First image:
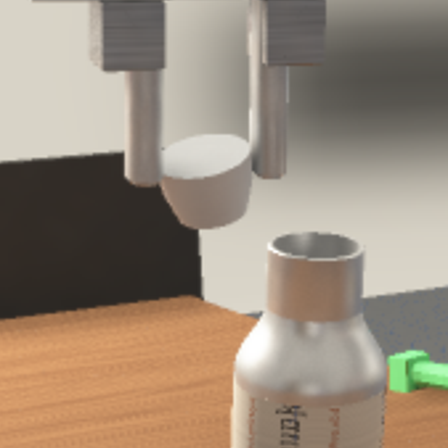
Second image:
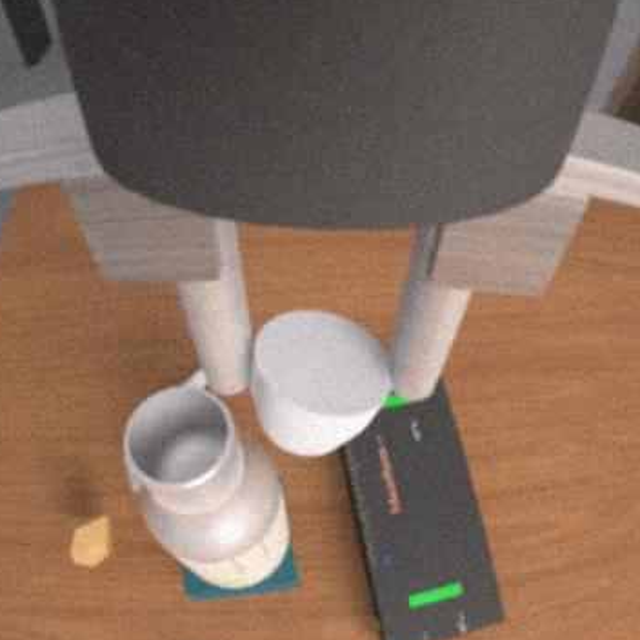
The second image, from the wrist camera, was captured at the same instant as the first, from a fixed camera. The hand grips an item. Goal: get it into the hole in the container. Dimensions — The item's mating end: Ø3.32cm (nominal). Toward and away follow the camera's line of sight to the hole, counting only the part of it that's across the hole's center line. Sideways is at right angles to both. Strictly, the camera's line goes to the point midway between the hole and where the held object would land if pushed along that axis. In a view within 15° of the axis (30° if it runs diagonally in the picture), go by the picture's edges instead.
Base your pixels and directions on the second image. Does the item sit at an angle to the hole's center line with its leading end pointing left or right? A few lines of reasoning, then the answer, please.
Leading end at (303, 416)
20 mm back along its center line: (321, 368)
If it were straight, that would be at (301, 375)
The difference has a component of 22.2 px right
At about 3.99 px/mm, that's 22.2 / 3.99 = 5.6 mm
Its tail end leans asin(5.6 / 20) = 16° that way, so its leading end points left
Final answer: Left
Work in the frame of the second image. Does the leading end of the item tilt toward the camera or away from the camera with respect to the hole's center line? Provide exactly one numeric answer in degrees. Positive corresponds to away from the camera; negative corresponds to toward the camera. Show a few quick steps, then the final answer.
Leading end at (303, 416)
20 mm back along its center line: (321, 368)
If it were straight, that would be at (301, 375)
The difference has a component of 2.9 px away from the camera
At about 3.41 px/mm, that's 2.9 / 3.41 = 0.9 mm
Its tail end leans asin(0.9 / 20) = 3° that way, so its leading end points toward the camera
Final answer: -3
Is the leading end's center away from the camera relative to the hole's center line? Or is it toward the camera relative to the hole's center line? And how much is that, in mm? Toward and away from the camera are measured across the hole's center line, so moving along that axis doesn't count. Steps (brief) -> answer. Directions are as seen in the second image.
The second image: leading end at (303, 416), hole at (176, 434)
The first image: leading end at (213, 212), hole at (316, 245)
Let g be the gap along the axis, d the offset away from the second image's camera, and s the offset to the right in the second image
s ≈ 37.8 mm
In the second image it looks -12.5 mm out along the axis: 0.53 g + 0.83 d - 0.2 s = -12.5
In the first image it looks 10.5 mm out along the axis: 0.96 g - 0.22 d - 0.2 s = 10.5
Solving: g = 15.2 mm, d = -15.7 mm
Final answer: Toward, 15.7 mm
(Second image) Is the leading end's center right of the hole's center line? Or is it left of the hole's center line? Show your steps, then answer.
Leading end at (303, 416), hole at (176, 434)
Gap along the axis ≈ 15.2 mm
Pushed straight in, it lands at (304, 440)
Its miss has a component of 120.5 px right
Scale that way ≈ 3.19 px/mm
Offset = 120.5 / 3.19 = 37.8 mm
Final answer: Right
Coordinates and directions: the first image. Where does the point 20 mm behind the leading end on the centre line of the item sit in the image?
(204, 164)
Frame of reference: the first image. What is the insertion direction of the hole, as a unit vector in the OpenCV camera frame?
[-0.05, 0.95, 0.29]
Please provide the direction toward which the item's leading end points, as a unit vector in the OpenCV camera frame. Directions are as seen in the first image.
[0.13, 0.86, 0.49]
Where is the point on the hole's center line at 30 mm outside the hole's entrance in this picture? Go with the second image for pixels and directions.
(149, 381)
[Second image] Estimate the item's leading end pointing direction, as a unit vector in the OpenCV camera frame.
[-0.26, 0.62, 0.74]
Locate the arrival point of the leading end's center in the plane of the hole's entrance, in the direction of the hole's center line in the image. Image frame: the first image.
(212, 251)
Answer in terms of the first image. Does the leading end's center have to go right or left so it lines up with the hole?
Right
